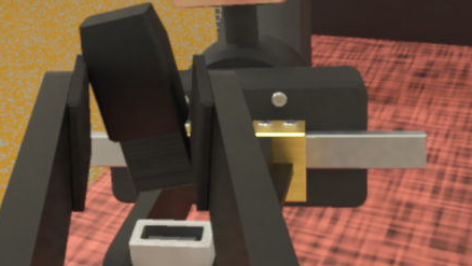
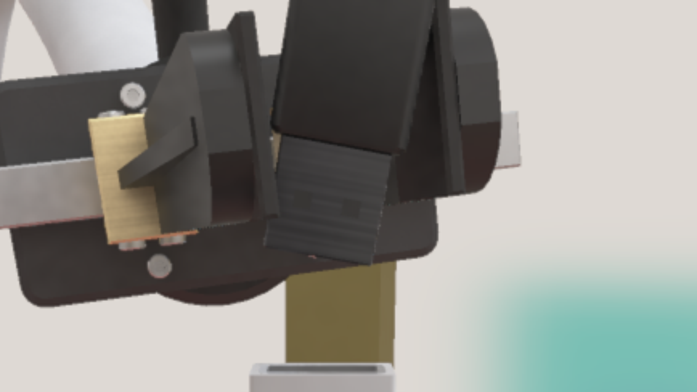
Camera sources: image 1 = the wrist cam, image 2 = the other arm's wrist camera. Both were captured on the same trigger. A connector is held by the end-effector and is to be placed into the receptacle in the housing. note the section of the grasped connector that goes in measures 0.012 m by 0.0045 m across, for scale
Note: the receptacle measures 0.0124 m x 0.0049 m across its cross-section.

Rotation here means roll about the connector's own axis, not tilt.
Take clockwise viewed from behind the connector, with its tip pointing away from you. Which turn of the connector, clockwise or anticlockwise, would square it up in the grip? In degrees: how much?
11 degrees anticlockwise
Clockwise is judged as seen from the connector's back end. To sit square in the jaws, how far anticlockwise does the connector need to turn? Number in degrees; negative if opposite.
11
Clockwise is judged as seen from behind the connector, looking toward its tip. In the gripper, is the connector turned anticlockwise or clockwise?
clockwise
